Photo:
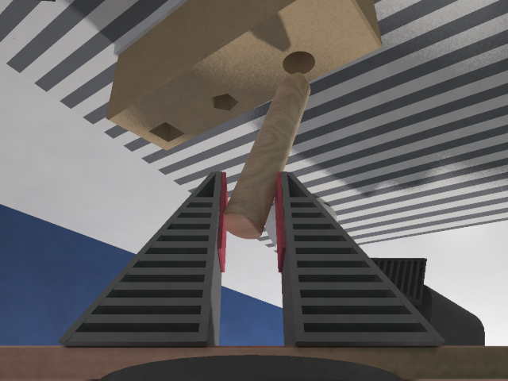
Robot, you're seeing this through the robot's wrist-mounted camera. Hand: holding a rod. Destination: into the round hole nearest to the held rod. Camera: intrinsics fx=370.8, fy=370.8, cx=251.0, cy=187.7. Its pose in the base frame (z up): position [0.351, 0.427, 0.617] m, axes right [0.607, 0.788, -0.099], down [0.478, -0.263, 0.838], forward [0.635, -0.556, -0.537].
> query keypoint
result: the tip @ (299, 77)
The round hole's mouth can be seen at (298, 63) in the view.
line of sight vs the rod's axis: 36°
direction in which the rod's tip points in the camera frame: [0.30, -0.75, 0.59]
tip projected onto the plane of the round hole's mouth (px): (298, 63)
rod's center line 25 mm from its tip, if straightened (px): (303, 137)
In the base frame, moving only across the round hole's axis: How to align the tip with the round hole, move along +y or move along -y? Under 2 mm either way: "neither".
neither
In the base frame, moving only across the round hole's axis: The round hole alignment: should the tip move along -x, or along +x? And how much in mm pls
0.1 mm +x
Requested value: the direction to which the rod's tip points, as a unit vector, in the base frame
[0.20, 0.10, -0.97]
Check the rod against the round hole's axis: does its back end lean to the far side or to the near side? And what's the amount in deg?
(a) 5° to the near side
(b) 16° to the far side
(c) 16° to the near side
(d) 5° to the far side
c
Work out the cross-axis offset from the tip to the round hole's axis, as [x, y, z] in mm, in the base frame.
[0.1, 0.2, 0.0]
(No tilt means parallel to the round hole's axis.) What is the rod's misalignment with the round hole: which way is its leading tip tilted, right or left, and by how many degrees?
Right, 15 degrees
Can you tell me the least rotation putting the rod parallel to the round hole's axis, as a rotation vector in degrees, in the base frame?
[-6, 21, 1]
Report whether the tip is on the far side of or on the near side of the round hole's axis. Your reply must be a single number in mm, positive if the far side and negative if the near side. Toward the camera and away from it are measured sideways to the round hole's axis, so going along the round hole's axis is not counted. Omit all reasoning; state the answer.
0.0
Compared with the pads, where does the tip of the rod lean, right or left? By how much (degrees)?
17° right
